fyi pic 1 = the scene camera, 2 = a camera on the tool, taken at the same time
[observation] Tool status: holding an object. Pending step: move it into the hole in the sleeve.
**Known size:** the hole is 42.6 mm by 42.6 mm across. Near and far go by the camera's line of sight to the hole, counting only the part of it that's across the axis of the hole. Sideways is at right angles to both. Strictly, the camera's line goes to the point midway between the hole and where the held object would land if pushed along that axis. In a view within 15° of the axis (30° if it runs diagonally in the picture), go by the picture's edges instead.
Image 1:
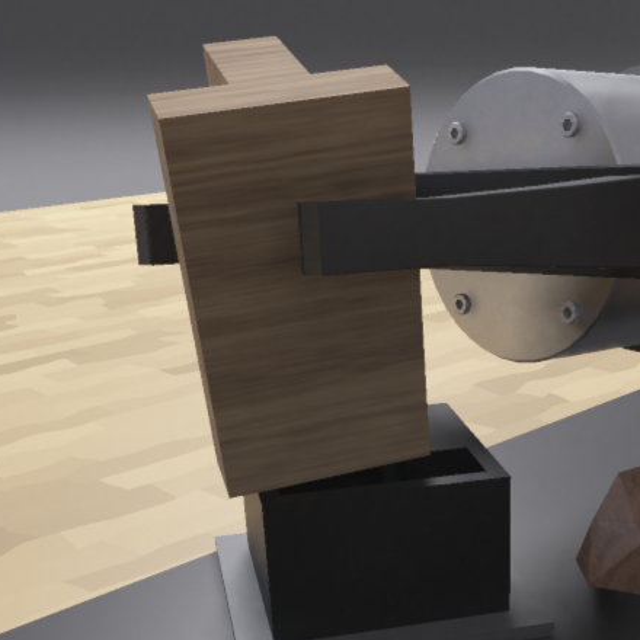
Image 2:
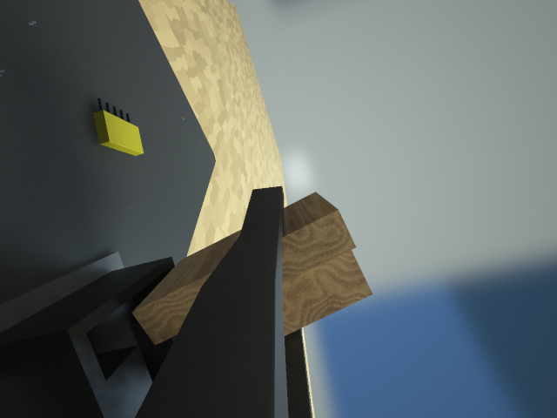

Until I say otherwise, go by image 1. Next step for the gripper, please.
Tilt the object's back end 2 degrees right and 13 degrees away from the camera, pivoting on its leading end. Turn it 4 degrees clockwise, as seen from its back end. Shift the object 11.8 mm right and 1.9 mm away from the camera. Then push it straight in.

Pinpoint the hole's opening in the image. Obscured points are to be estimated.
(364, 448)

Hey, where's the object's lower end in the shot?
(307, 425)

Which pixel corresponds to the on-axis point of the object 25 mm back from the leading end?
(294, 318)

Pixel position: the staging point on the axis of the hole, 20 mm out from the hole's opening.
(360, 358)

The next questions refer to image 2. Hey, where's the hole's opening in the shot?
(157, 344)

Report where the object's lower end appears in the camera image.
(188, 320)

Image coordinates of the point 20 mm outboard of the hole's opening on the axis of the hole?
(207, 334)

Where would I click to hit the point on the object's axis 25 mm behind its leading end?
(241, 294)

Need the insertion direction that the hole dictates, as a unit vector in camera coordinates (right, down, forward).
[-0.96, 0.24, 0.10]

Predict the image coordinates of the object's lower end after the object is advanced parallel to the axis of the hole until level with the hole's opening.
(174, 323)

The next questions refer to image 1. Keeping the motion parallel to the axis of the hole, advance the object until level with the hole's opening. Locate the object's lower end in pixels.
(309, 453)

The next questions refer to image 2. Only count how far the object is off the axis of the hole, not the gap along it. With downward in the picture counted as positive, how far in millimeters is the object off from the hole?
-6.2 mm

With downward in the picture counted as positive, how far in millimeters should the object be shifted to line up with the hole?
+6.2 mm
